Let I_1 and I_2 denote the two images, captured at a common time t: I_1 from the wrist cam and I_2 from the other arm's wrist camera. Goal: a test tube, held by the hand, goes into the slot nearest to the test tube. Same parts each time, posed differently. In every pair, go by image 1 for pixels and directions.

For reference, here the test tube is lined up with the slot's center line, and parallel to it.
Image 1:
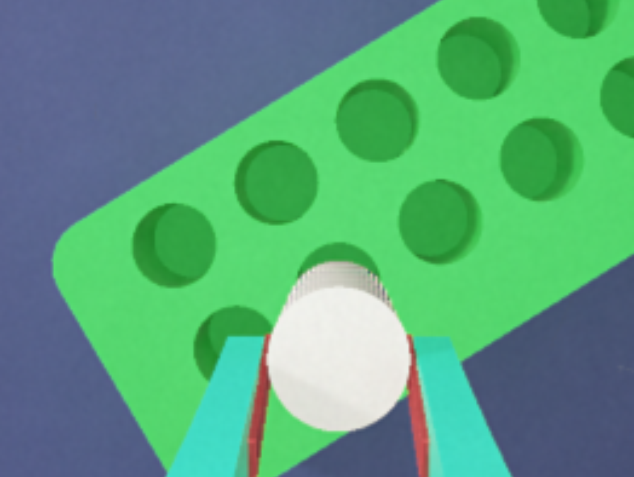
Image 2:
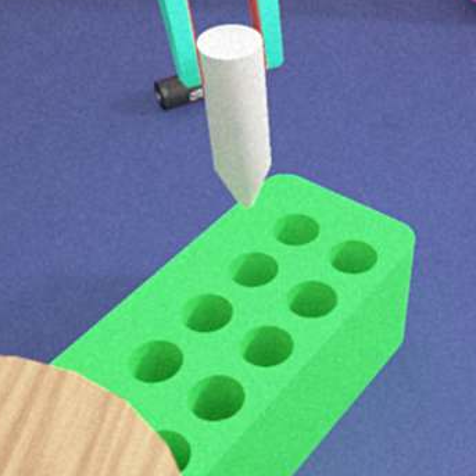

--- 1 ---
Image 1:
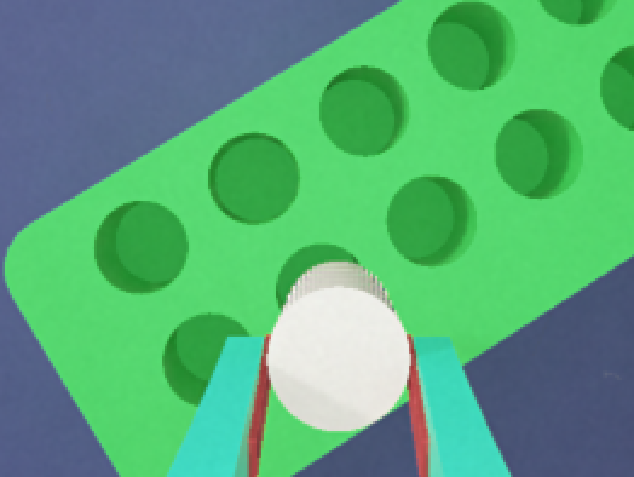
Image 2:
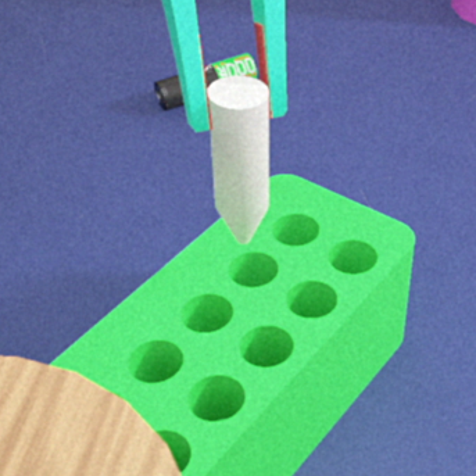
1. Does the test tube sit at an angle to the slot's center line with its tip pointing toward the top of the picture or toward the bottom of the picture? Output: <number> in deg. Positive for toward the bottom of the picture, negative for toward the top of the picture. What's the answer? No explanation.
0
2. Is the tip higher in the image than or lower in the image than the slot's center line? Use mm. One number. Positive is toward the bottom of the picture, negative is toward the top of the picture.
0.7
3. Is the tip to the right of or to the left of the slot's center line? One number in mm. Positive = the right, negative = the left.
2.0
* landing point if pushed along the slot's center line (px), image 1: x=334, y=294
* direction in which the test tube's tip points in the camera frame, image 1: [0.00, 0.06, 1.00]
